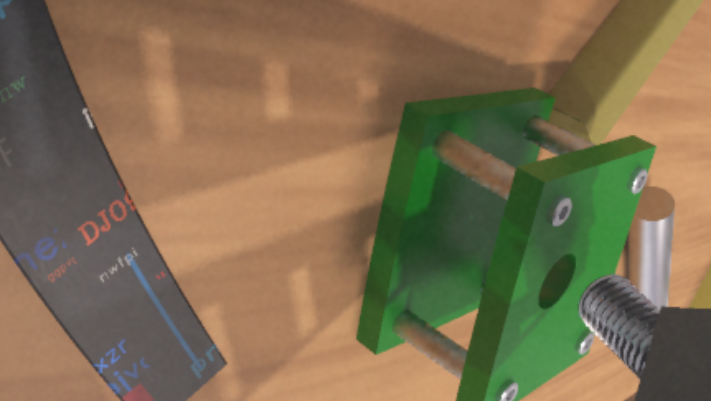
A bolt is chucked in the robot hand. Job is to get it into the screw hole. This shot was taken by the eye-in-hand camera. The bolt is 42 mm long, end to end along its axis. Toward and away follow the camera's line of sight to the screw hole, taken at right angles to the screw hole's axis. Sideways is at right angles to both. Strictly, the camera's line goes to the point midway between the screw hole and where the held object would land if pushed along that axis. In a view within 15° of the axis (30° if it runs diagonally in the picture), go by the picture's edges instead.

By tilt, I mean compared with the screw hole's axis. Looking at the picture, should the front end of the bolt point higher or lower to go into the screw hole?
lower

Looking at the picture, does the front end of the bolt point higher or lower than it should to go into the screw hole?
higher

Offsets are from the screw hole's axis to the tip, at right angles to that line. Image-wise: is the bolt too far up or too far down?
Too far up

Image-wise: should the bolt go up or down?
Down

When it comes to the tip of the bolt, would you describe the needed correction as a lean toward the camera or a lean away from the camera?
Toward
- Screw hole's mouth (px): (557, 281)
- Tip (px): (603, 299)
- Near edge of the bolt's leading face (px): (586, 285)
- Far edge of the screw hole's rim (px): (567, 287)
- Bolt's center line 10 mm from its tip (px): (638, 332)
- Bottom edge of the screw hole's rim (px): (542, 308)
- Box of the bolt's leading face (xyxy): [577, 273, 629, 324]
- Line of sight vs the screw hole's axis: 68°
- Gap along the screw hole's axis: 8.3 mm
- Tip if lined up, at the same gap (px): (600, 305)
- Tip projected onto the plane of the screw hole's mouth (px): (560, 275)
